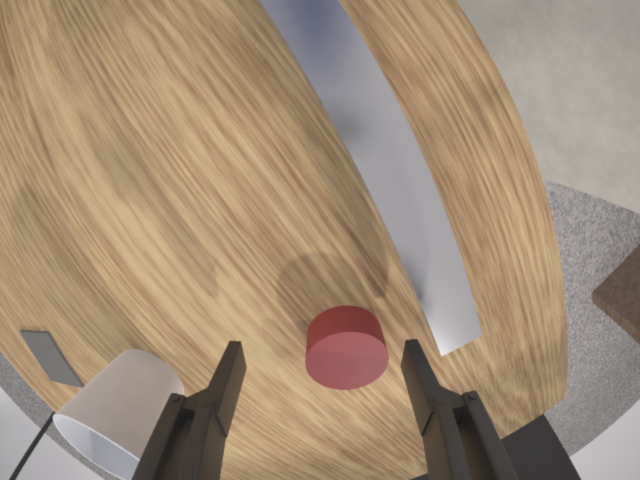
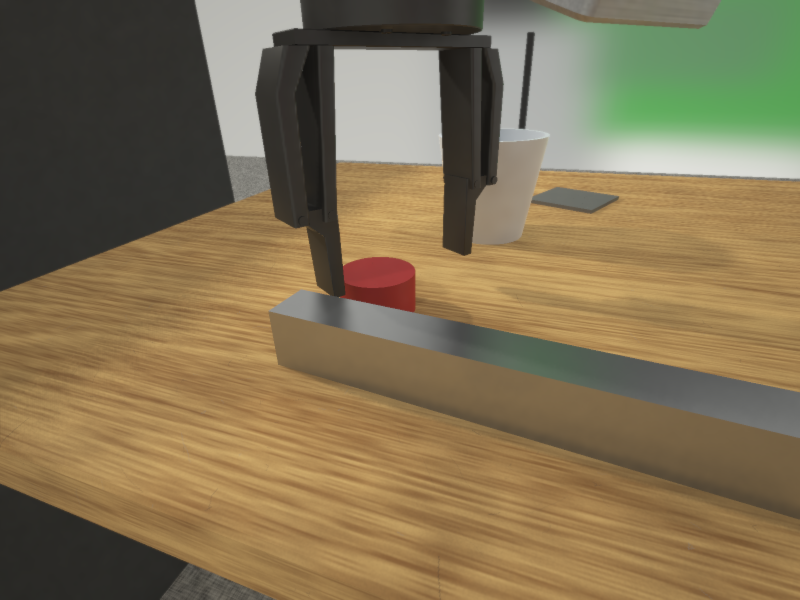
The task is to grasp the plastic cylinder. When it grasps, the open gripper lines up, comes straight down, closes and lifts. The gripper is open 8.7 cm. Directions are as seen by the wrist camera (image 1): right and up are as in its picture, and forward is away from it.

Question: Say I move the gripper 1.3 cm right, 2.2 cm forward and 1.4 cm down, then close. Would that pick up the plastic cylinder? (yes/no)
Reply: yes

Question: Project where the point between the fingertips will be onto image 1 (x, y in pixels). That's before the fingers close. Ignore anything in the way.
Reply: (343, 363)
